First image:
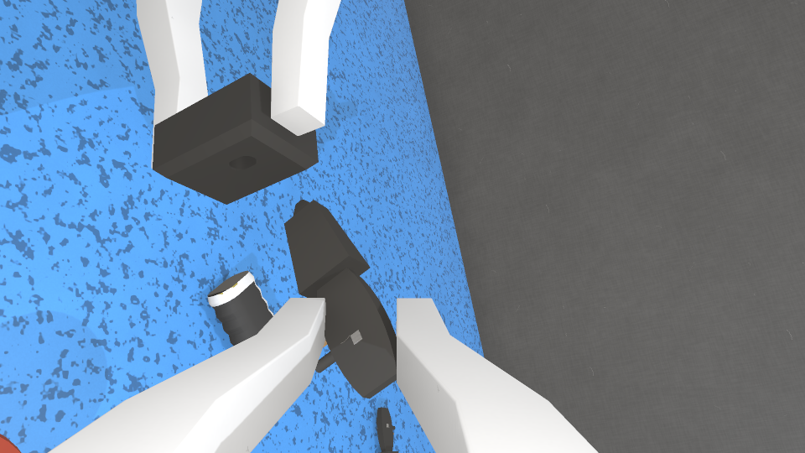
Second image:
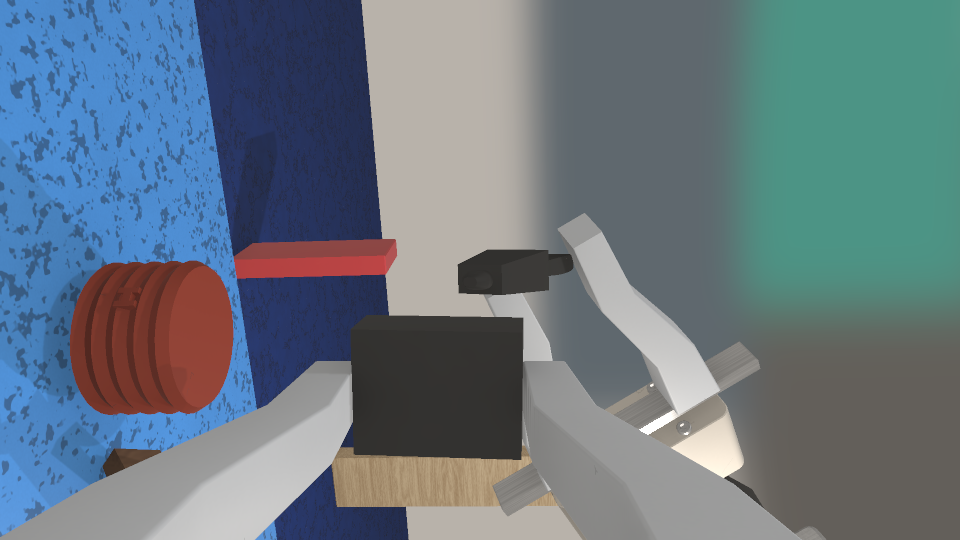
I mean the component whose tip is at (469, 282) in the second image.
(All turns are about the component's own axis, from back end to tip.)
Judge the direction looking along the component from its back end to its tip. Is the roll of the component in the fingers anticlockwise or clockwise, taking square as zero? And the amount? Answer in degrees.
Anticlockwise, 32.1°

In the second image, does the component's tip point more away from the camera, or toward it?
Toward

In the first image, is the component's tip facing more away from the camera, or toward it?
Away

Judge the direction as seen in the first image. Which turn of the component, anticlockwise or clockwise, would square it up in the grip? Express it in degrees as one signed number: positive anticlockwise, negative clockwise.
-32.1

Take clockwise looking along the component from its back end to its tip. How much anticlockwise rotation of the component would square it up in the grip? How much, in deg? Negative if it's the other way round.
-32.1
